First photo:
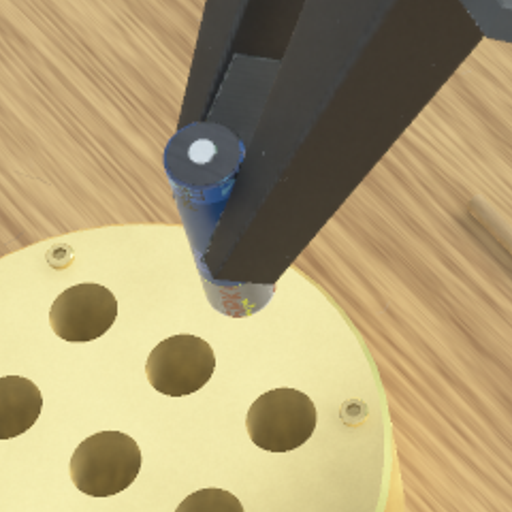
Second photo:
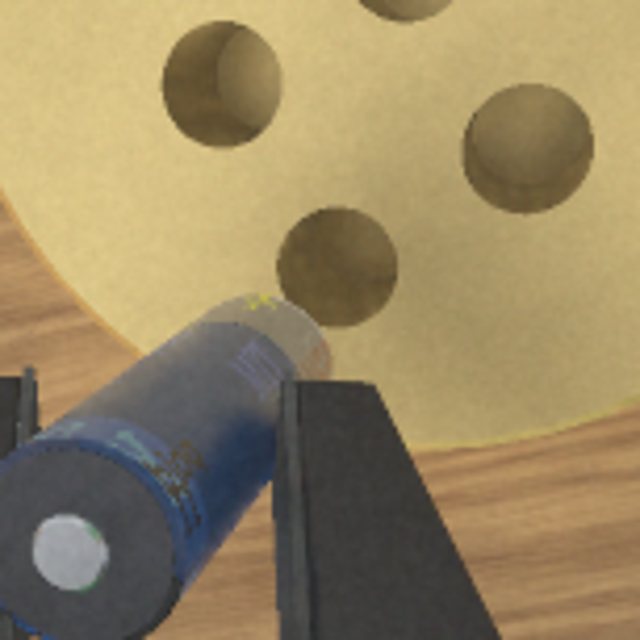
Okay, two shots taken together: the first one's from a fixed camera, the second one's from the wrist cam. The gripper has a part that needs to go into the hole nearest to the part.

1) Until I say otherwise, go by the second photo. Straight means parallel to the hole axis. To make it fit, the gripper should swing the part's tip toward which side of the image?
Left
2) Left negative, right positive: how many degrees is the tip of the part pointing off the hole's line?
3°
